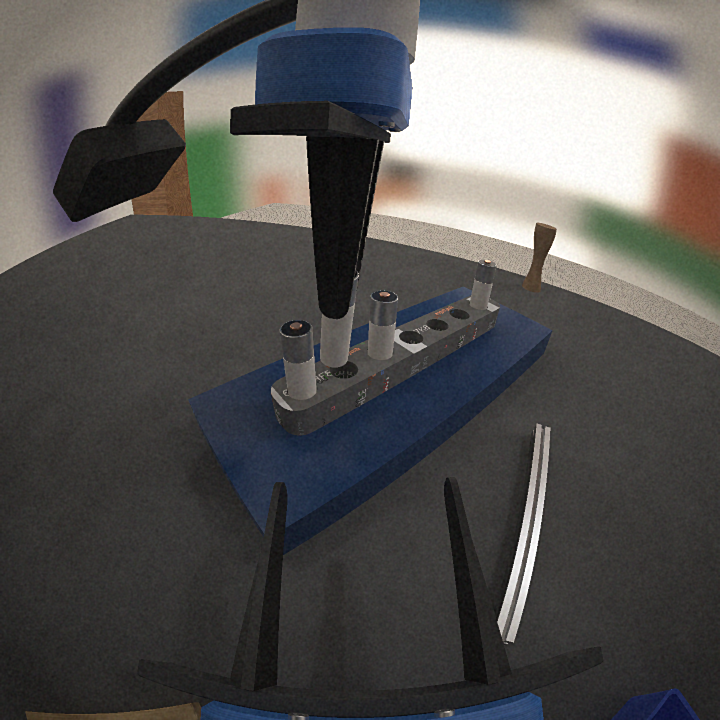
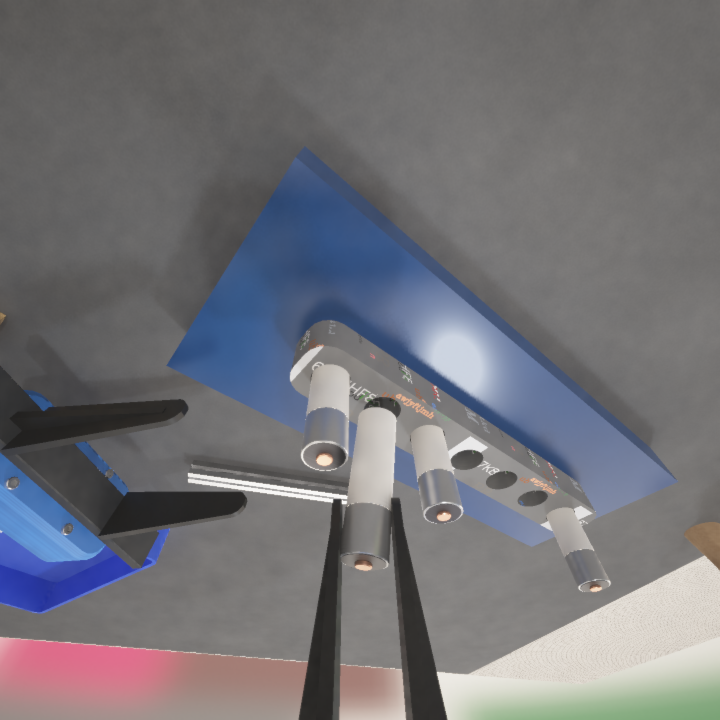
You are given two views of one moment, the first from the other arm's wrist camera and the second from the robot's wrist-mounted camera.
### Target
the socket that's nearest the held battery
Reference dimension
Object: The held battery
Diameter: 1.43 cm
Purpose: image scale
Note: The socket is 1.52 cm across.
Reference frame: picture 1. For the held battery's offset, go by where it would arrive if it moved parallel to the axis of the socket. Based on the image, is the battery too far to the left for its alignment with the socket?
Yes

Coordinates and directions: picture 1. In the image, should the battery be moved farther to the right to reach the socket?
Yes

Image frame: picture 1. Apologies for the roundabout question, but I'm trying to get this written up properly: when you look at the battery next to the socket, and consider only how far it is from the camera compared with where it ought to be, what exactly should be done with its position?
Move it farther from the camera

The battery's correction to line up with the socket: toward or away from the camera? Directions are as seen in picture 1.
Away

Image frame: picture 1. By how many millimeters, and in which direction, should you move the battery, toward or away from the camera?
1 mm away from the camera

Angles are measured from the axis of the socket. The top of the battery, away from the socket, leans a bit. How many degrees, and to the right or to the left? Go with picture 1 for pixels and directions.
4° to the right

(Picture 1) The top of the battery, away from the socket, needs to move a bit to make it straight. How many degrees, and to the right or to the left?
4° to the left

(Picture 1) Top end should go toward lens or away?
away

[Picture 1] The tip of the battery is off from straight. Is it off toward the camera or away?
away
